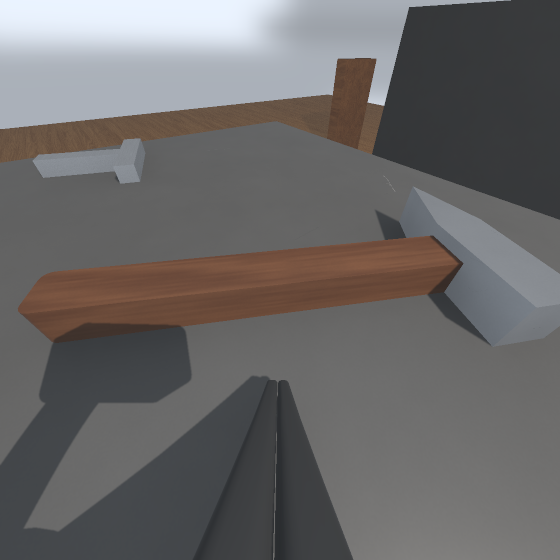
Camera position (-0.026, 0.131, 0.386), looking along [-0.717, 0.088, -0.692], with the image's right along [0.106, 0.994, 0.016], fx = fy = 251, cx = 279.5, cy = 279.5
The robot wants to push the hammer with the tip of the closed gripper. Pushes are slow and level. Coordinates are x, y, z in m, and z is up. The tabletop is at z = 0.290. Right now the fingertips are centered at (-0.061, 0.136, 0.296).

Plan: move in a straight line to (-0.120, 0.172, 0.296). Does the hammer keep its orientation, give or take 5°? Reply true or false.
false

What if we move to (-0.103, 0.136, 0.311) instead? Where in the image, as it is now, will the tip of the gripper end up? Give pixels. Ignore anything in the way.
(268, 282)
